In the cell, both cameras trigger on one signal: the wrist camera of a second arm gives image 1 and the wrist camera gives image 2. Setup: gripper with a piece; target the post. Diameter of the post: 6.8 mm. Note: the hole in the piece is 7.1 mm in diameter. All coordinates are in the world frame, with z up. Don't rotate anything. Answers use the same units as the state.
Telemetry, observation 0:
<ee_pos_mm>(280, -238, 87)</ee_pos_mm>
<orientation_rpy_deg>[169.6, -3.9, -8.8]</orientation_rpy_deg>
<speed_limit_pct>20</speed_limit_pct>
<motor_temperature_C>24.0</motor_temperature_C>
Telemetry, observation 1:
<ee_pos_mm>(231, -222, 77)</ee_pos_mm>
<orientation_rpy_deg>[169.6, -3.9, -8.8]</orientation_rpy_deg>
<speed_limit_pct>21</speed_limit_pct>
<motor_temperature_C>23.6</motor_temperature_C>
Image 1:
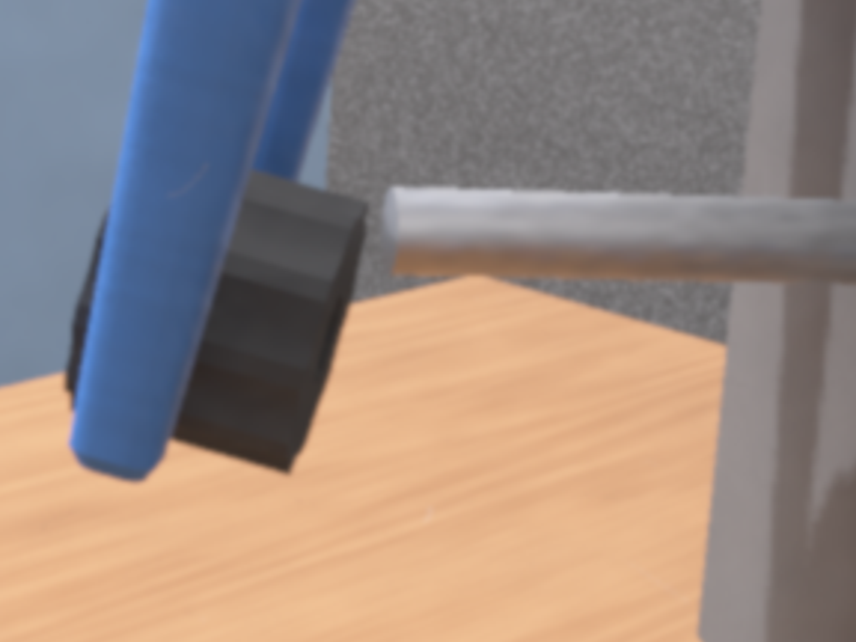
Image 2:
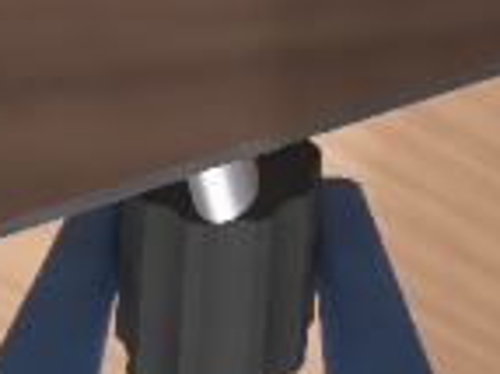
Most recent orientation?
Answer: [169.6, -3.9, -8.8]
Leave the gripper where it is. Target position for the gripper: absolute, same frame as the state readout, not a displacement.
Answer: (231, -222, 77)
